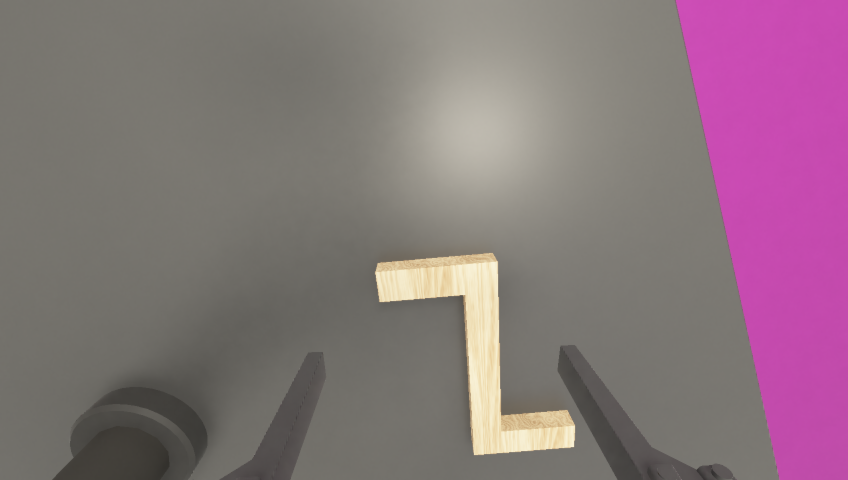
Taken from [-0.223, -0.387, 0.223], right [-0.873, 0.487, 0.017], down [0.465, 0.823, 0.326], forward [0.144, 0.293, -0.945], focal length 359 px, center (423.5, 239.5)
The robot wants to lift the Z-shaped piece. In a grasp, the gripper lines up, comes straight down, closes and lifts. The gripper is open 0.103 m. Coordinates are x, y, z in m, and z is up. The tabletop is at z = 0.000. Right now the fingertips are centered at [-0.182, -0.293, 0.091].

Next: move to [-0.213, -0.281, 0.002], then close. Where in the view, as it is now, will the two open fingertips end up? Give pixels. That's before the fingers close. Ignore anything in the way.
[405, 270] and [558, 267]

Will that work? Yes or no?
No

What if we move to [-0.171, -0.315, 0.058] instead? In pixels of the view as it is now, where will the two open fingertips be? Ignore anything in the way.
[297, 300] and [498, 295]

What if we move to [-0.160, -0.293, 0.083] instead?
[289, 373] and [509, 367]
